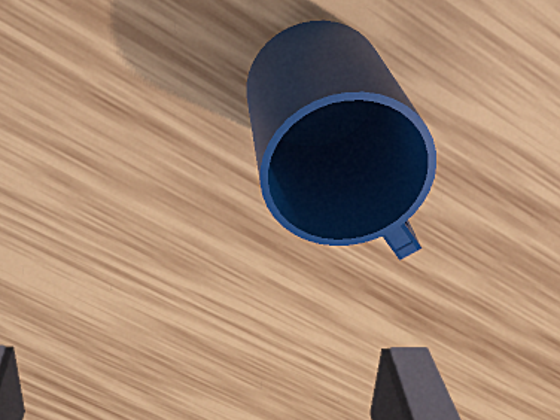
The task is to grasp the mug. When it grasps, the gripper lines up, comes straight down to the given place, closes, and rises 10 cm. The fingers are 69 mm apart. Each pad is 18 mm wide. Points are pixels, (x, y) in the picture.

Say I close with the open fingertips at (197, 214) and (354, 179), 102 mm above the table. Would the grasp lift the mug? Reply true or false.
false
